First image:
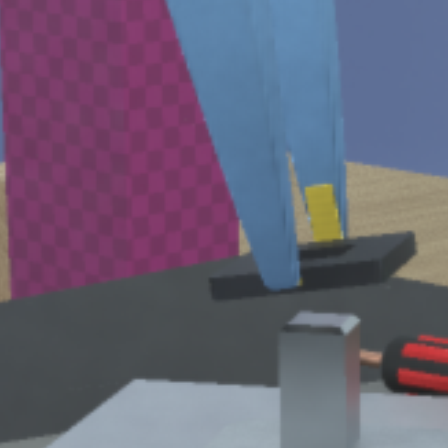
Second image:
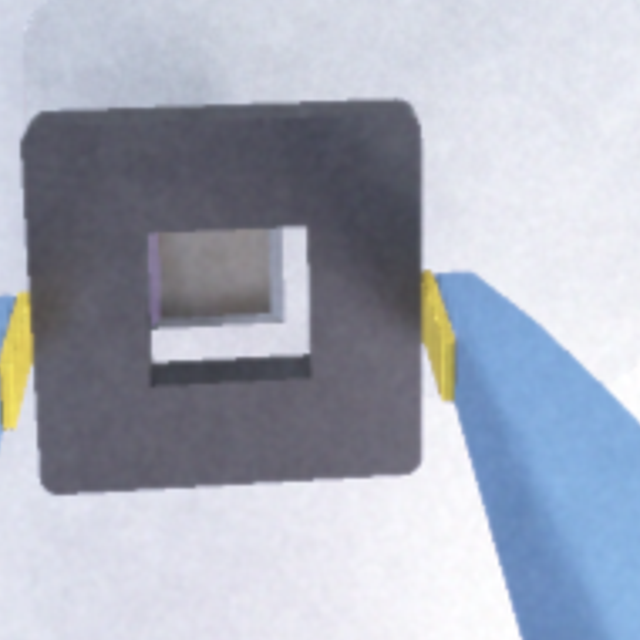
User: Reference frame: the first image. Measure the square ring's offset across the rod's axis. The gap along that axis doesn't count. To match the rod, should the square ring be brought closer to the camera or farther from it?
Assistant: Farther

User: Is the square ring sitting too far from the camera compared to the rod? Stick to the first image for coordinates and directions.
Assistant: No

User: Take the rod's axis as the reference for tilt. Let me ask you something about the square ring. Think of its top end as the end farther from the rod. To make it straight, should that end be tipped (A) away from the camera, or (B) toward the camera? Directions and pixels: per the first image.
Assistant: B

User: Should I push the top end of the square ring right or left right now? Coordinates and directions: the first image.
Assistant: Right

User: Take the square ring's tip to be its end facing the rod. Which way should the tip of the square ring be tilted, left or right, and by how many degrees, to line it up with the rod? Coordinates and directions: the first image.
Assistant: Left, 9 degrees

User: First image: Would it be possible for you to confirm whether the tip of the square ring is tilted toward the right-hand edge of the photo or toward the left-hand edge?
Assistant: It is tilted toward the right-hand edge.
